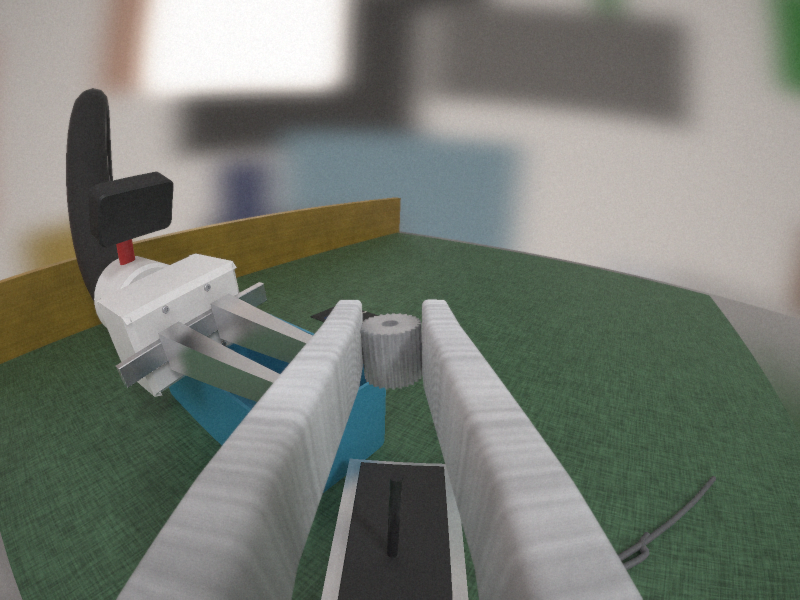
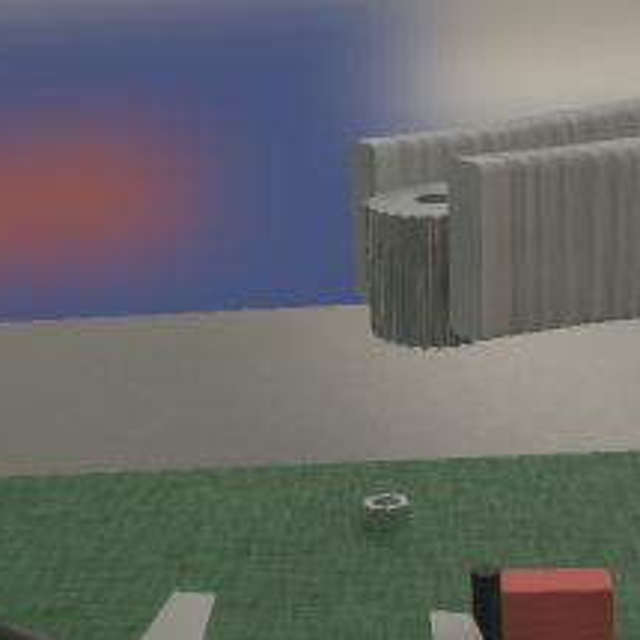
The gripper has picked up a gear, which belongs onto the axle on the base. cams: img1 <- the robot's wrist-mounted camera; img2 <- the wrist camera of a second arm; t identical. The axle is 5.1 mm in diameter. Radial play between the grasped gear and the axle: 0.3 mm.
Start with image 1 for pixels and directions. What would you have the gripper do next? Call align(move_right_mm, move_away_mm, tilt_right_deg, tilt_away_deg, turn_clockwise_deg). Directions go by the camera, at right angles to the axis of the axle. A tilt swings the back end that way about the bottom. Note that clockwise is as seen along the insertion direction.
align(2.5, -8.7, 6, -3, 0)
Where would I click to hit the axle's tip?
(396, 477)
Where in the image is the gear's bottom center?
(394, 374)
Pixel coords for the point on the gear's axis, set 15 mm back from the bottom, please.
(390, 334)
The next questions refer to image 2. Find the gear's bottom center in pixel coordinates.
(438, 325)
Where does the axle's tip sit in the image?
(486, 569)
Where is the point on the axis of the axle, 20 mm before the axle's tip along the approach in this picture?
(482, 452)
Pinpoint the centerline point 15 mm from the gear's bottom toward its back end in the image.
(435, 226)
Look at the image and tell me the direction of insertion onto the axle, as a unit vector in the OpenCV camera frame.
[0.06, 0.94, 0.34]
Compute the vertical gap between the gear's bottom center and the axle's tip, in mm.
42.0 mm
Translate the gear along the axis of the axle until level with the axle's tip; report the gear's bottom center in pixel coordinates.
(448, 586)
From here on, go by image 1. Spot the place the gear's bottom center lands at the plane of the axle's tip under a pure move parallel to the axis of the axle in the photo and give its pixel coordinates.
(390, 461)
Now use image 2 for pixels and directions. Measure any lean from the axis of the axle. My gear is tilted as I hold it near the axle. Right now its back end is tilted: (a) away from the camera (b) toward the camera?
b
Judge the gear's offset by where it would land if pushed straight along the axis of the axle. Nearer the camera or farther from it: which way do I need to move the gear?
Farther from it.
